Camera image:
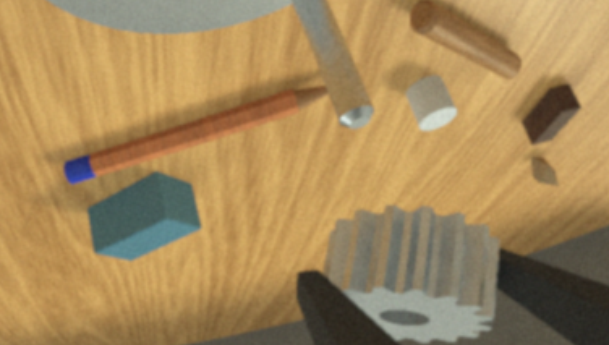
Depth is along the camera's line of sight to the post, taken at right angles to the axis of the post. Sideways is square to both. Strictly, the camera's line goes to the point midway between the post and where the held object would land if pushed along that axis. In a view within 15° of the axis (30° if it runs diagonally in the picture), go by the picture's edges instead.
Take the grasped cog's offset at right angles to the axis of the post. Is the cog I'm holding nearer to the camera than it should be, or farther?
It's nearer than it should be.

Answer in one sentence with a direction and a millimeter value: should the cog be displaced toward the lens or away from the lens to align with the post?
It should be displaced 16.0 mm away from the lens.

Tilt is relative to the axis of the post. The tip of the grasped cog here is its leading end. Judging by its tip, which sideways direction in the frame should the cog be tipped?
Left

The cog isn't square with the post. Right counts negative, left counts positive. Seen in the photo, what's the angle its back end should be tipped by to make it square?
-24°
